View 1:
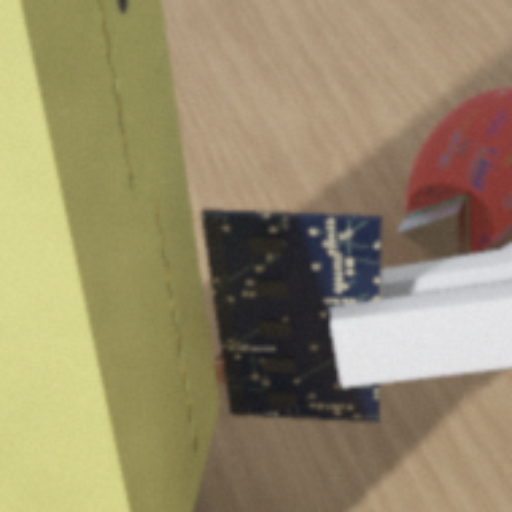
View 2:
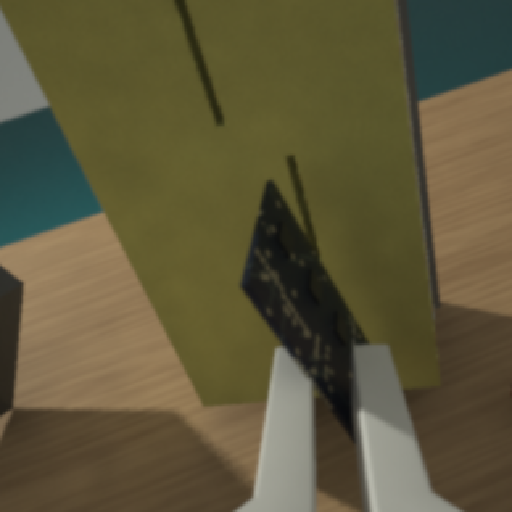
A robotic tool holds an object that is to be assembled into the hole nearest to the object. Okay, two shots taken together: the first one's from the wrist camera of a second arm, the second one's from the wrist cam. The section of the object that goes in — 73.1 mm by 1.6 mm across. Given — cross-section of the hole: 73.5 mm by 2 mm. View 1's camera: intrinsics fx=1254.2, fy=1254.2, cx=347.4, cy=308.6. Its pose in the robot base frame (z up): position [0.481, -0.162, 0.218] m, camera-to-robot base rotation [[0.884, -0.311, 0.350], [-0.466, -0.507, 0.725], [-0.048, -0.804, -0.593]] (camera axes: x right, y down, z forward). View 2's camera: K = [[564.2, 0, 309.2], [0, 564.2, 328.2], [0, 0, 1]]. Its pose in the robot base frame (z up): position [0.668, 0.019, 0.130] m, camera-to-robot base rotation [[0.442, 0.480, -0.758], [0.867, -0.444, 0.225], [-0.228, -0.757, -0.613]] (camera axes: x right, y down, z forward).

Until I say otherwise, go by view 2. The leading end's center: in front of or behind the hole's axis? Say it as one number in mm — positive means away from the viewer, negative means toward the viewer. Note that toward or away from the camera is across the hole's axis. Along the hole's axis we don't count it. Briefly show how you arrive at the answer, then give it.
View 2: leading end at (338, 295), hole at (323, 282)
View 1: leading end at (217, 321), hole at (178, 337)
Let g be the gap along the axis, d the offset away from view 2's camera, and s the offset to the right in view 2
s ≈ 4.5 mm
In view 2 it looks 2.9 mm out along the axis: 0.58 g + 0.81 d - 0.02 s = 2.9
In view 1 it looks 8.9 mm out along the axis: 0.97 g + 0.08 d + 0.22 s = 8.9
Solving: g = 8.3 mm, d = -2.3 mm
=> -2.3
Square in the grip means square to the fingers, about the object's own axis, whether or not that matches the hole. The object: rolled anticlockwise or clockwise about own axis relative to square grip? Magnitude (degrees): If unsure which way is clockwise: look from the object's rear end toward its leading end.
Anticlockwise, 25 degrees
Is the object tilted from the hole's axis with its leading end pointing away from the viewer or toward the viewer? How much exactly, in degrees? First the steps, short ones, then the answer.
Leading end at (338, 295)
30 mm back along its center line: (334, 381)
If it were straight, that would be at (330, 376)
The difference has a component of 4.1 px away from the viewer
At about 3.17 px/mm, that's 4.1 / 3.17 = 1.3 mm
Its rear end leans asin(1.3 / 30) = 2° that way, so its leading end points toward the viewer
=> Toward, 2 degrees
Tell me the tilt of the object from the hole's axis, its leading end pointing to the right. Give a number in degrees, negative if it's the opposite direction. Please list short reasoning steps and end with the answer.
Leading end at (338, 295)
30 mm back along its center line: (334, 381)
If it were straight, that would be at (330, 376)
The difference has a component of 4.5 px to the right
At about 4.51 px/mm, that's 4.5 / 4.51 = 1.0 mm
Its rear end leans asin(1.0 / 30) = 2° that way, so its leading end points to the left
=> -2
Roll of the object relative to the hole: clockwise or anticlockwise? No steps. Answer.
Anticlockwise
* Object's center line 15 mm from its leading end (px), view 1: (281, 324)
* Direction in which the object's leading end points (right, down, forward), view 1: [-1.00, -0.04, 0.05]
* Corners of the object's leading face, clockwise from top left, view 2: (269, 186), (275, 183), (390, 377), (385, 379)
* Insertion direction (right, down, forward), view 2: [0.10, -0.64, 0.76]
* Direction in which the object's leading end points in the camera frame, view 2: [0.07, -0.68, 0.73]
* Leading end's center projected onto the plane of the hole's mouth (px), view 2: (340, 277)
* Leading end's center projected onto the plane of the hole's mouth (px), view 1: (181, 321)
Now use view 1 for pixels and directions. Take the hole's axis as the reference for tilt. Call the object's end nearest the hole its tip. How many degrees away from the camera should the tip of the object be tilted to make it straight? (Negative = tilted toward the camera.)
3°
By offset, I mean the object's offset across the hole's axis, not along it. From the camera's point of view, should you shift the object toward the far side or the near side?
The near side
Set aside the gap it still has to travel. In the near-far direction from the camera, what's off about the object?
It's too far from the camera.
